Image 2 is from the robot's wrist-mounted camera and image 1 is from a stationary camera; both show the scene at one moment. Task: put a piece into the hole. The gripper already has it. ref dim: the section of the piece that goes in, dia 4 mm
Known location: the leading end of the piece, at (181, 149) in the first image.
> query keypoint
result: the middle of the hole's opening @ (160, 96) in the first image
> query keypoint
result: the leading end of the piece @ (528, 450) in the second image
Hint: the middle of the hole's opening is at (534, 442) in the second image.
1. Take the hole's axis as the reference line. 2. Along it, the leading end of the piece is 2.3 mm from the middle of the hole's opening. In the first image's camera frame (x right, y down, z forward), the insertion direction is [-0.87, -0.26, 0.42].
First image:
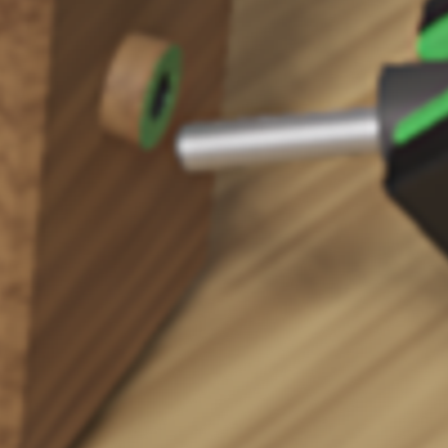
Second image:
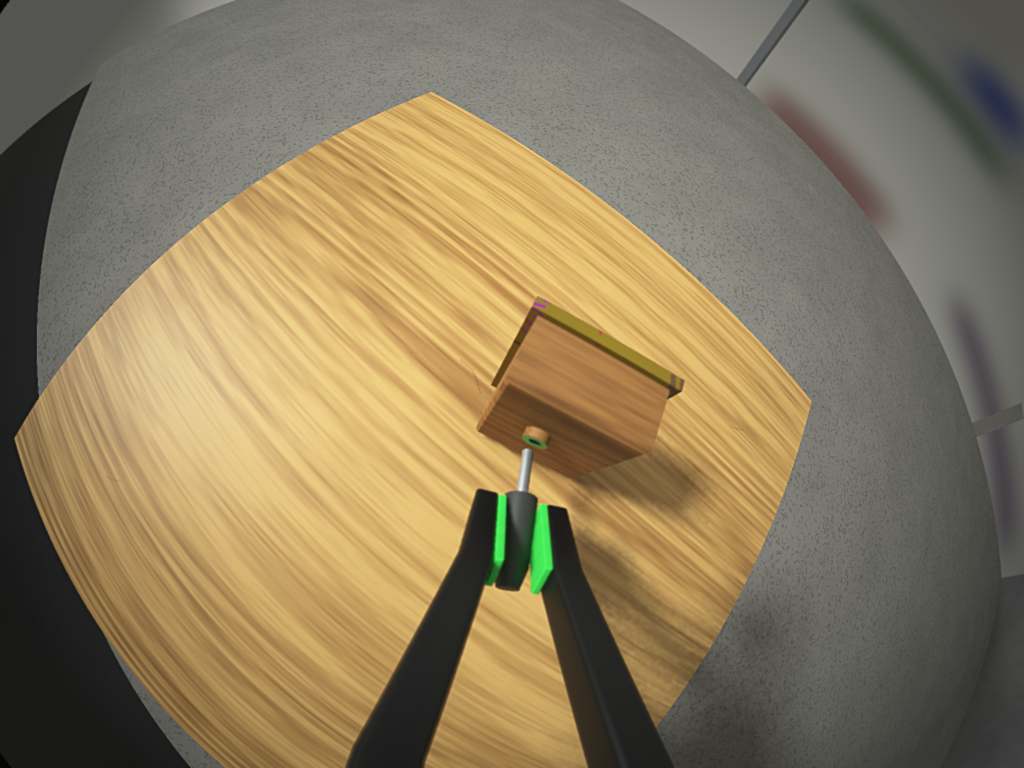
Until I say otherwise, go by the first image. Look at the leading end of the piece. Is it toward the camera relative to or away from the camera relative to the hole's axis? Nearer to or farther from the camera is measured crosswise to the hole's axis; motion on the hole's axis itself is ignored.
away
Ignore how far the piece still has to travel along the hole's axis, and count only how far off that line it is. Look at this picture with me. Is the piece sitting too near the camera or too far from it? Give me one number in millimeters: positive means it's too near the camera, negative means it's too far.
-3 mm
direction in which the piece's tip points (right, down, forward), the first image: [-0.91, 0.10, 0.41]
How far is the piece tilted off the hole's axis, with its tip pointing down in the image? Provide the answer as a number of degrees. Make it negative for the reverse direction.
21
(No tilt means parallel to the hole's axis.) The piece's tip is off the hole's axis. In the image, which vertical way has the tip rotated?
Down
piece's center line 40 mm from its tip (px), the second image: (511, 563)
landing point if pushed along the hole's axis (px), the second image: (530, 444)
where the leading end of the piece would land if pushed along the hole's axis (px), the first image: (155, 141)
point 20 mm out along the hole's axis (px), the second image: (509, 495)
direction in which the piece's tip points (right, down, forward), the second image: [0.14, -0.76, 0.64]
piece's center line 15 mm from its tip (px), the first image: (355, 132)
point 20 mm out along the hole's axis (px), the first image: (386, 160)
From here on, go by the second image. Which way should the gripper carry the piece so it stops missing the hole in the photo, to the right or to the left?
It should carry it to the right.
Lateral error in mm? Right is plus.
-1 mm
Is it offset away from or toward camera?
Away
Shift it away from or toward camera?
Toward
